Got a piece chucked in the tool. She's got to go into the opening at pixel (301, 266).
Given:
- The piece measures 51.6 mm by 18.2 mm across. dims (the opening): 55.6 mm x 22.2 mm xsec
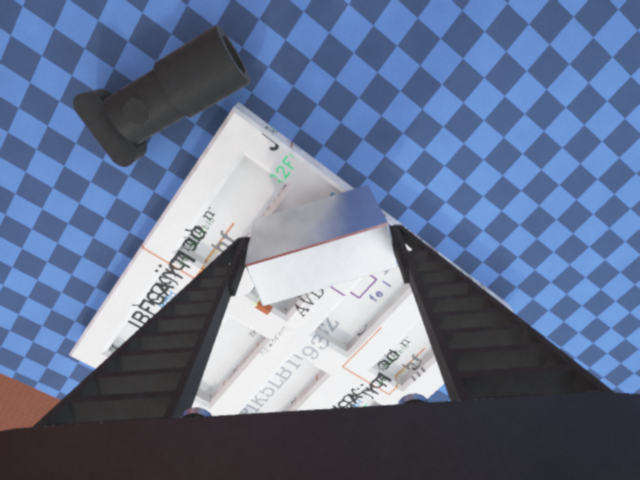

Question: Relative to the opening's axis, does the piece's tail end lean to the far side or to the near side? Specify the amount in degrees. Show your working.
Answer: If it were straight, the piece would be seen about 22° from end-on
It's seen about 23° from end-on
Its tail end leans 23 - 22 = 1° to the far side, so its leading end points to the near side
Final answer: Far side, 1 deg
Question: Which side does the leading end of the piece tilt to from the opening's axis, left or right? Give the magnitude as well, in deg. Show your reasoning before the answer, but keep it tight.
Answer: Leading end at [316, 220]
30 mm back along its center line: [320, 251]
If it were straight, that would be at [317, 250]
The difference has a component of 3.1 px right
At about 2.65 px/mm, that's 3.1 / 2.65 = 1.2 mm
Its tail end leans asin(1.2 / 30) = 2° that way, so its leading end points left
Final answer: Left, 2 deg
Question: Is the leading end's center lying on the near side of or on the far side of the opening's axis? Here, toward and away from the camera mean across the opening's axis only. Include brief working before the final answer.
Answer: Leading end at [316, 220], opening at [301, 266]
Gap along the axis ≈ 4.8 mm
Pushed straight in, it lands at [315, 216]
Its miss has a component of 49.9 px to the near side
Scale that way ≈ 1.96 px/mm
Offset = 49.9 / 1.96 = 25.5 mm
Final answer: Near side
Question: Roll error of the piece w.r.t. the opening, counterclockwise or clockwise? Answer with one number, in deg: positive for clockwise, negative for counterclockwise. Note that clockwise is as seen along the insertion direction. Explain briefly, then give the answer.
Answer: Across its leading end, its midline runs from [261, 236] to [371, 203]
Matched to the opening, that would run from [282, 261] to [352, 175]
So it's rolled about 36° clockwise
Final answer: 36
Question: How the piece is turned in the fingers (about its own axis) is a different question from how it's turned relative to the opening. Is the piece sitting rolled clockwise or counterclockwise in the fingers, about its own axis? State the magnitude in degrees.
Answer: Counterclockwise, 11 deg
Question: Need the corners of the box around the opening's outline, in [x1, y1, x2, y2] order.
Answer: [248, 209, 356, 317]
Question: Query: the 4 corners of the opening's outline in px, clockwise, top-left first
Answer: [318, 209], [356, 236], [285, 317], [248, 294]
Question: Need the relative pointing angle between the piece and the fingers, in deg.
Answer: 4 deg
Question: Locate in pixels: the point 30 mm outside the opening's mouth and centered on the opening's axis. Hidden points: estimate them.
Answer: [300, 300]
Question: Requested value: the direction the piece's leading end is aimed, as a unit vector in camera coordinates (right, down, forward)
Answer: [-0.07, -0.43, 0.90]
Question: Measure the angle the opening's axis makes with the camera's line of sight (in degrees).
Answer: 28 deg
